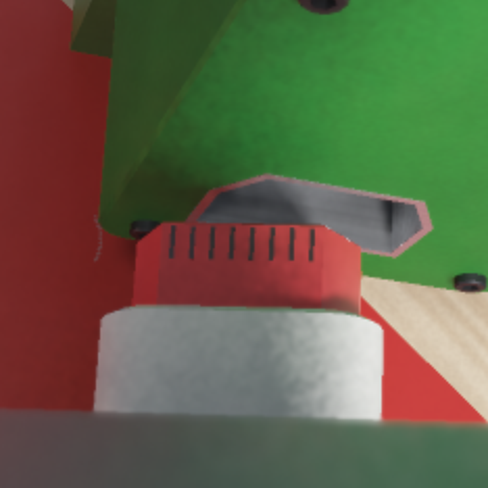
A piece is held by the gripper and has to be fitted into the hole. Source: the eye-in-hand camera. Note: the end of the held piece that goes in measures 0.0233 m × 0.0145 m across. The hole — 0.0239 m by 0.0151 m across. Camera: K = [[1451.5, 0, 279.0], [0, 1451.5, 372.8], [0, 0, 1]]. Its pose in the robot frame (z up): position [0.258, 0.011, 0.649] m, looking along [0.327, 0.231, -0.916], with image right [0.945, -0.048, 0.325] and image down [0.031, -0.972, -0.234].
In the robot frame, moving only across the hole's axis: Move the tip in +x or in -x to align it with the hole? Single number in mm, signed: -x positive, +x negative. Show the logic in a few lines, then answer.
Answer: Move right ≈ 7.2 mm, along [0.95, -0.09, 0.31]
Move away from the camera ≈ 6.7 mm, along [0.31, -0.03, -0.95]
x: 7.2 × 0.95 + 6.7 × 0.31 = 8.9 mm
Final answer: -8.9
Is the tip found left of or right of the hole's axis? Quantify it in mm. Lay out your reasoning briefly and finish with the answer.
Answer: Tip at [249, 247], hole at [318, 215]
Gap along the axis ≈ 6.6 mm
Pushed straight in, it lands at [252, 189]
Its miss has a component of 66.9 px left
Scale that way ≈ 9.24 px/mm
Offset = 66.9 / 9.24 = 7.2 mm
Final answer: 7.2 mm left
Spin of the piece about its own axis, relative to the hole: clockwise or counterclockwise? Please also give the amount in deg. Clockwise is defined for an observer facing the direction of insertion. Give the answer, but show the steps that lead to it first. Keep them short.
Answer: Across its tip, its midline runs from [139, 245] to [360, 249]
Matched to the hole, that would run from [141, 230] to [352, 264]
So it's rolled about 23° counterclockwise
Final answer: 23° counterclockwise
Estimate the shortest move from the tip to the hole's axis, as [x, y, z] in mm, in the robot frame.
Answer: [8.9, -0.9, -4.1]
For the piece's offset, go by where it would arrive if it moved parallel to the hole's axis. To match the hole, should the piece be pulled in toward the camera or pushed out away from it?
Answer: Pushed out
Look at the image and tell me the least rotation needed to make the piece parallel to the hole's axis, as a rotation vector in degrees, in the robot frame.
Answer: [0, 0, 0]
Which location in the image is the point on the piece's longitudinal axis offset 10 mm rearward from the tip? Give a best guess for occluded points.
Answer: [244, 338]
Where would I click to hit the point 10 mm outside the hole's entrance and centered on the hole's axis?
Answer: [314, 301]
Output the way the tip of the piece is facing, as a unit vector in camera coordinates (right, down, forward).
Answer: [0.05, -0.96, 0.26]
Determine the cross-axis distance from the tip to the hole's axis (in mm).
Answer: 9.8
